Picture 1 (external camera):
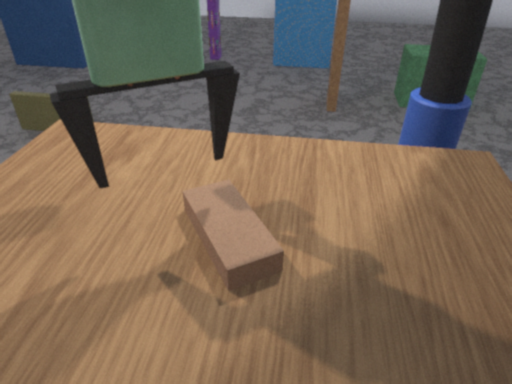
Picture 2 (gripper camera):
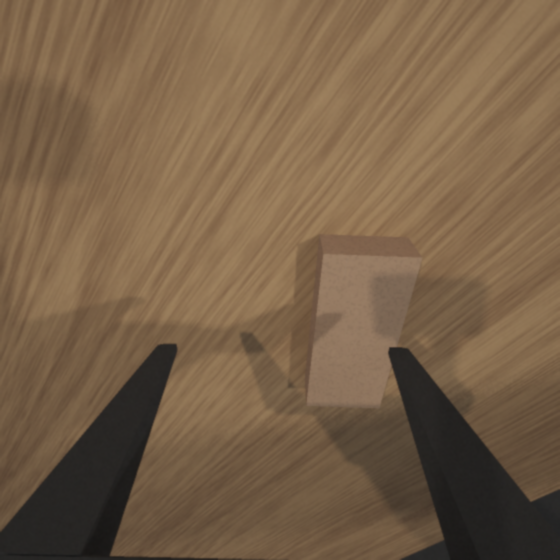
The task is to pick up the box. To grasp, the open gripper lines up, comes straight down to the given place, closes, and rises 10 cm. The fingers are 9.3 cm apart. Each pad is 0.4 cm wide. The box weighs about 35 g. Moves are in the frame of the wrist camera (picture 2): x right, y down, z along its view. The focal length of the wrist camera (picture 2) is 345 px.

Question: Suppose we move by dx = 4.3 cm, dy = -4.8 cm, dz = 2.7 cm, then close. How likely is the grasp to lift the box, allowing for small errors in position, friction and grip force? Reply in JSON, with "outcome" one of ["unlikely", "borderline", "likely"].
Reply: {"outcome": "borderline"}

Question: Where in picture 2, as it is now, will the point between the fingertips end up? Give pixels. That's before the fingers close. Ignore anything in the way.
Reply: (365, 244)

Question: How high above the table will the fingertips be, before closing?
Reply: 1.7 cm

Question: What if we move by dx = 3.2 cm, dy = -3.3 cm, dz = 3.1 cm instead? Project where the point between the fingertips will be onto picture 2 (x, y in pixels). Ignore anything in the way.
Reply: (342, 274)

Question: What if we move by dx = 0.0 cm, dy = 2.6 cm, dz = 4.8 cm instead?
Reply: (281, 377)

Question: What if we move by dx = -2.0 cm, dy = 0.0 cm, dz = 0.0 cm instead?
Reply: (236, 348)

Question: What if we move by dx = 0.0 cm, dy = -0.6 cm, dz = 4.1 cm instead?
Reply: (282, 322)

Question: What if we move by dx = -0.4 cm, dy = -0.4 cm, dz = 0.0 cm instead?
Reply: (273, 339)

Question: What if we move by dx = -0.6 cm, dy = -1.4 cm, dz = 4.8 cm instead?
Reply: (272, 307)

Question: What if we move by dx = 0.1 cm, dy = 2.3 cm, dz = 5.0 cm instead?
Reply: (283, 370)

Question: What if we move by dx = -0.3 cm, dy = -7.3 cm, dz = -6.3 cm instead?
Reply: (271, 111)
